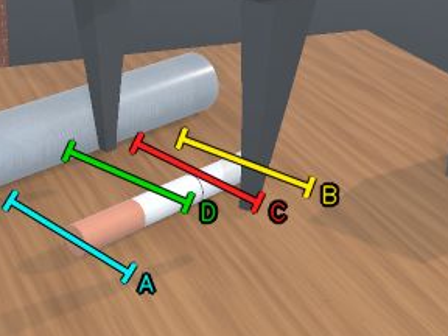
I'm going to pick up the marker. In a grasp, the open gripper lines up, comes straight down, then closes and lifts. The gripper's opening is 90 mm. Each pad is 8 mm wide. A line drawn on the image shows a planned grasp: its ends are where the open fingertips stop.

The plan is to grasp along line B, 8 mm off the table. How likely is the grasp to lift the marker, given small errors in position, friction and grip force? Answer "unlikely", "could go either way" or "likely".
likely
